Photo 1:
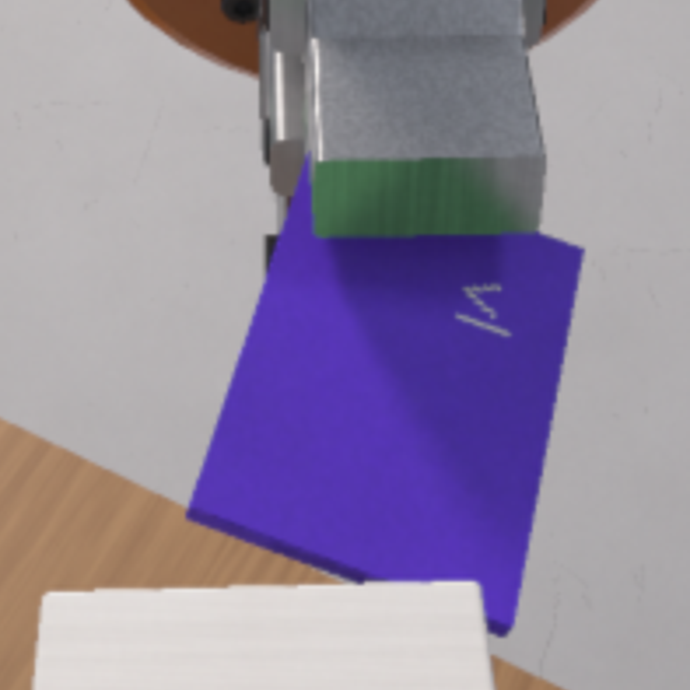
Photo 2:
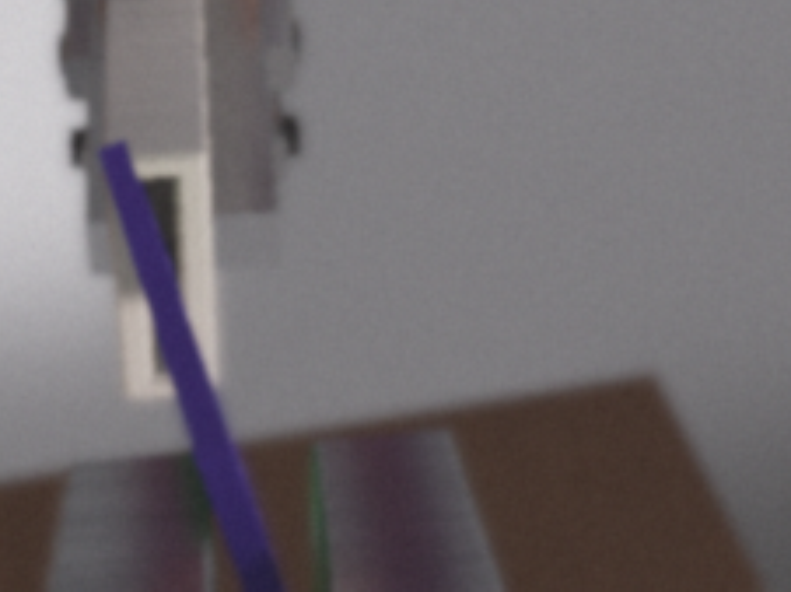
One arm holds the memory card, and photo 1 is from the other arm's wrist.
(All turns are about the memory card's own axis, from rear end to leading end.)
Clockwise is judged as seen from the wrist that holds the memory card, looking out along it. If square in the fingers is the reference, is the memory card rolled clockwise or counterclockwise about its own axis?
counterclockwise
